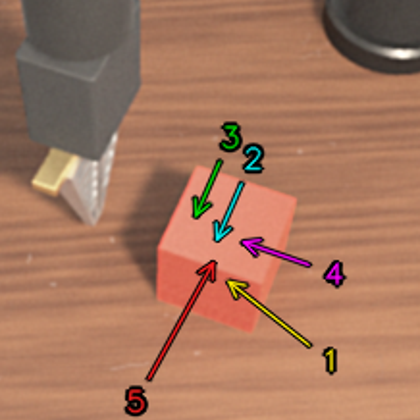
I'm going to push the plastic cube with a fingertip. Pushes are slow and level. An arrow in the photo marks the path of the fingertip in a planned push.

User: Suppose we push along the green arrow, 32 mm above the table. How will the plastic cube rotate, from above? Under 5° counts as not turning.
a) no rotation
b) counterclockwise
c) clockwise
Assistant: b
